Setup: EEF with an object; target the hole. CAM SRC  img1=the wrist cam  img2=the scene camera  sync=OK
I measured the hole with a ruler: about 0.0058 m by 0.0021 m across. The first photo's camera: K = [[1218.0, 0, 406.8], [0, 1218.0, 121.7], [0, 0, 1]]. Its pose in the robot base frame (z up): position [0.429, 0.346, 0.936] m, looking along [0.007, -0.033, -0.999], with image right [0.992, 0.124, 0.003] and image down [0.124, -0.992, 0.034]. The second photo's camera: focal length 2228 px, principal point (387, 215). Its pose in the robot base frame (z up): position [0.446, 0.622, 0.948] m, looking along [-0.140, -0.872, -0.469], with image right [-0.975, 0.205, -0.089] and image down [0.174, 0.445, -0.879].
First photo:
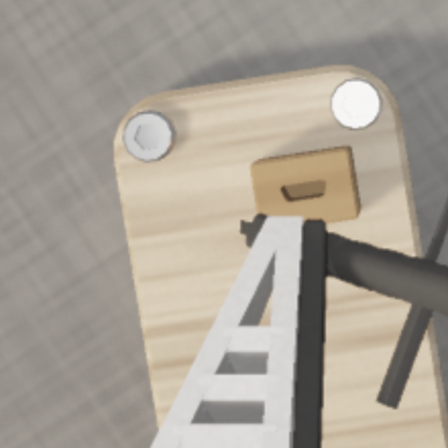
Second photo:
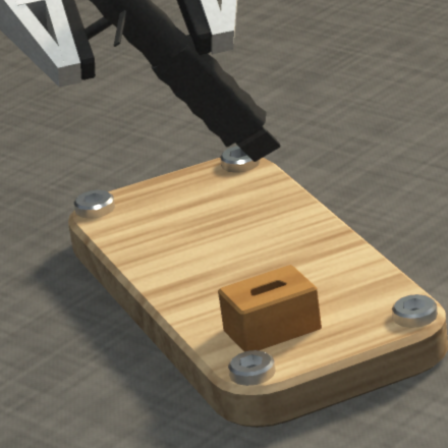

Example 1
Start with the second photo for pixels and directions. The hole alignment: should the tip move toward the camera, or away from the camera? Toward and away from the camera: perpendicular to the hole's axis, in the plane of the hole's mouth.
toward

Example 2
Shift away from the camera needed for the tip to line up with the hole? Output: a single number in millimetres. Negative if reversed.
-3.4

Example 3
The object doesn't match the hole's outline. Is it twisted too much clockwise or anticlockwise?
clockwise

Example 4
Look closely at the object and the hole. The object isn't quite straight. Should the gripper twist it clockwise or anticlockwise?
anticlockwise

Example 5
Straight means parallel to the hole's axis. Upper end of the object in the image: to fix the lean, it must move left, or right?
right

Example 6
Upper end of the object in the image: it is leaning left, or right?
left

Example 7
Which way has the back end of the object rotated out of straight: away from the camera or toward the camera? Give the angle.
Toward the camera, 6.3°

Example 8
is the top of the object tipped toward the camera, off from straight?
yes
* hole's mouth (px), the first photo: (304, 191)
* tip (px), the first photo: (257, 233)
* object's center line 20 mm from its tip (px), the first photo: (350, 261)
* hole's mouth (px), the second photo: (267, 287)
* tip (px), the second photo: (268, 151)
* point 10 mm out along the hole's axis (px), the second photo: (259, 229)
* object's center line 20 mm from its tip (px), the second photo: (180, 62)
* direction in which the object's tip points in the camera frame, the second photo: [0.60, 0.63, 0.50]
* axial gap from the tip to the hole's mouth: 20.7 mm
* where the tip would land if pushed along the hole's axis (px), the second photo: (283, 273)
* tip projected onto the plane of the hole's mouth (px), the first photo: (277, 212)

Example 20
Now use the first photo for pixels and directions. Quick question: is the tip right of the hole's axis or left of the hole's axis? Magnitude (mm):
3.4 mm left

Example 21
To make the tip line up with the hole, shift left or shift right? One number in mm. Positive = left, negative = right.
-3.4
